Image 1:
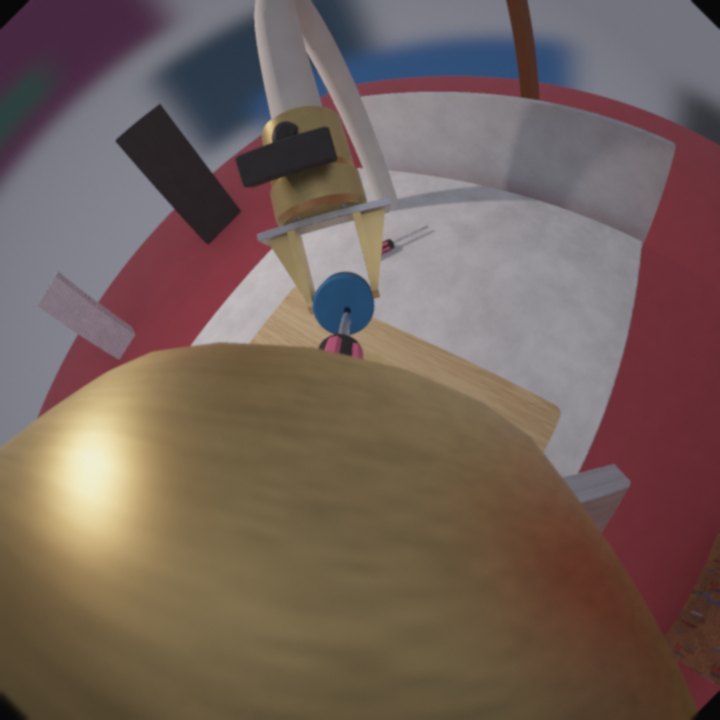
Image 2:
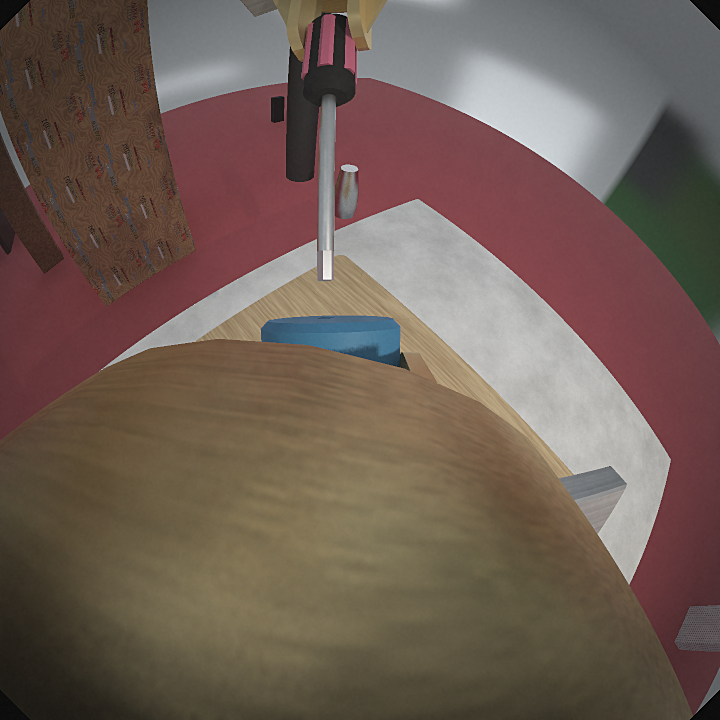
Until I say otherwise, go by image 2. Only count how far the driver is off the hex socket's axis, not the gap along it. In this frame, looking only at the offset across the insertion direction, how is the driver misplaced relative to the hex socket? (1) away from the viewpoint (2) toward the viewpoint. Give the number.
1

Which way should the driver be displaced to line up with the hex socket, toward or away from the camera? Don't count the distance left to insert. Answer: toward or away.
toward
